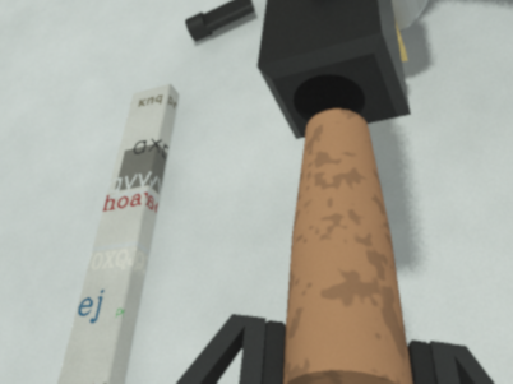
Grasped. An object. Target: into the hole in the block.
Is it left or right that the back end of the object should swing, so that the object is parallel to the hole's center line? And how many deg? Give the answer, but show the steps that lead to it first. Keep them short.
Leading end at (337, 132)
30 mm back along its center line: (342, 291)
If it were straight, that would be at (341, 297)
The difference has a component of 1.6 px right
At about 7.79 px/mm, that's 1.6 / 7.79 = 0.2 mm
Its back end leans asin(0.2 / 30) = 0° that way
=> 0°

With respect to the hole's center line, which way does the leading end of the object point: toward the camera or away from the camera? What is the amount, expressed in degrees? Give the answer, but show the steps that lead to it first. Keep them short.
Leading end at (337, 132)
30 mm back along its center line: (342, 291)
If it were straight, that would be at (341, 297)
The difference has a component of 6.3 px toward the camera
At about 3.88 px/mm, that's 6.3 / 3.88 = 1.6 mm
Its back end leans asin(1.6 / 30) = 3° that way, so its leading end points away from the camera
=> away, 3°

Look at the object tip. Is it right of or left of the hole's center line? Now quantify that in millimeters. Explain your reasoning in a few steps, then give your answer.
Leading end at (337, 132), hole at (328, 101)
Gap along the axis ≈ 14.3 mm
Pushed straight in, it lands at (335, 78)
Its miss has a component of 7.5 px right
Scale that way ≈ 5.2 px/mm
Offset = 7.5 / 5.2 = 1.4 mm
=> right, 1.4 mm

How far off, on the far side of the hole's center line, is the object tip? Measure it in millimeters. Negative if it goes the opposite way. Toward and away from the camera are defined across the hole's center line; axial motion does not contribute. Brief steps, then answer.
Leading end at (337, 132), hole at (328, 101)
Gap along the axis ≈ 14.3 mm
Pushed straight in, it lands at (335, 78)
Its miss has a component of 22.4 px toward the camera
Scale that way ≈ 3.81 px/mm
Offset = 22.4 / 3.81 = 5.9 mm
=> -5.9

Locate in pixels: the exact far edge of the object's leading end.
(337, 154)

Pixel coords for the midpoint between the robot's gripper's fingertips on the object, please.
(343, 340)

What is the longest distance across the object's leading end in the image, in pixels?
63 px

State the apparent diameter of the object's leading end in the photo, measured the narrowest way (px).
45 px

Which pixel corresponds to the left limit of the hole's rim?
(293, 101)

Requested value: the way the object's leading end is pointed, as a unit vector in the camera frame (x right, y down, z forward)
[0.12, -0.61, 0.78]

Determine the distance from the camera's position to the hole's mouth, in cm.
11.2 cm

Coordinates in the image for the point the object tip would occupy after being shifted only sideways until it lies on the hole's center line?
(329, 155)
